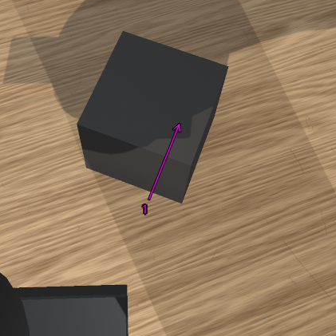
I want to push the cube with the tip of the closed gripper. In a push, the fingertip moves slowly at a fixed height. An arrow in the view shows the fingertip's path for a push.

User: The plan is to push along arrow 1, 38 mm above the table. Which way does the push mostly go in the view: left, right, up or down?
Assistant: up

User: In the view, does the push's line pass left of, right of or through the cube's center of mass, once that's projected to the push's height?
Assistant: Right of it

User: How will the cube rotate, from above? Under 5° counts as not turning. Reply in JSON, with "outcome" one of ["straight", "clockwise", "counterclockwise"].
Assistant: {"outcome": "counterclockwise"}
